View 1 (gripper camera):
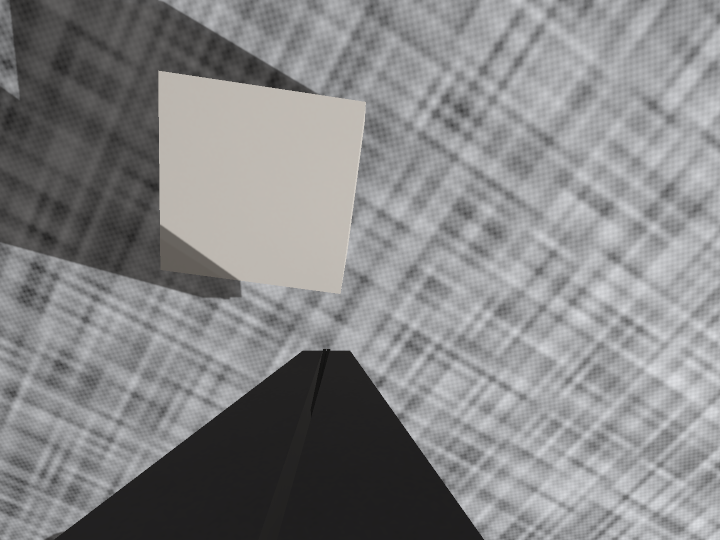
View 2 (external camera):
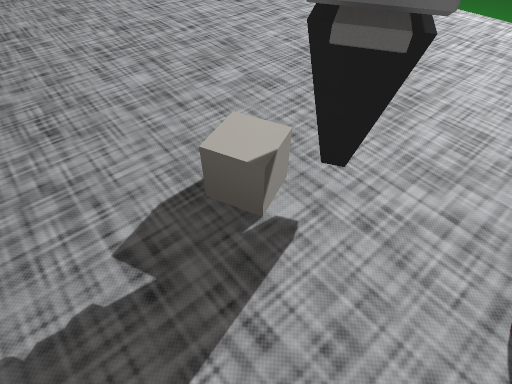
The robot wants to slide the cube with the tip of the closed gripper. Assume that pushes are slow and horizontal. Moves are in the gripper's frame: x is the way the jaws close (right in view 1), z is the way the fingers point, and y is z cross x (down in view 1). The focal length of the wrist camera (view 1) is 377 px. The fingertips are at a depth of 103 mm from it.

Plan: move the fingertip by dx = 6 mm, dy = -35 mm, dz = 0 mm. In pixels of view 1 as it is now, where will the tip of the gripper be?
(348, 247)

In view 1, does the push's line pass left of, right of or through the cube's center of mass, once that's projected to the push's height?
Right of it

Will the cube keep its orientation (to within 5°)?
No.
